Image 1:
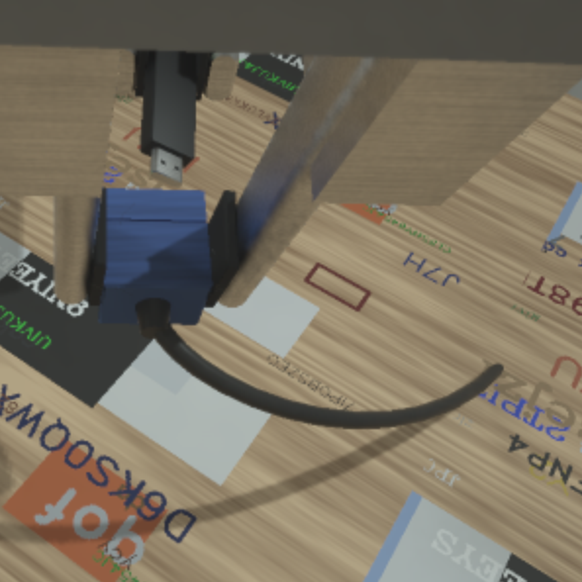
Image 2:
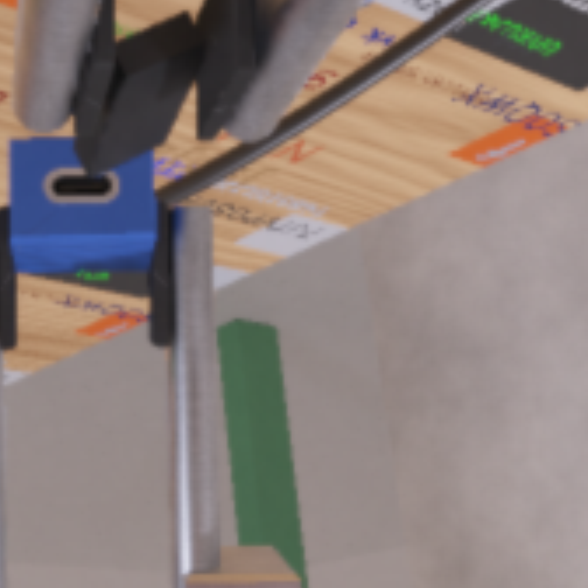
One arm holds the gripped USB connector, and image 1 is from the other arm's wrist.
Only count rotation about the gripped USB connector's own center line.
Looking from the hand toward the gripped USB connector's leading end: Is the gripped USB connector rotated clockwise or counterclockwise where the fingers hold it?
counterclockwise
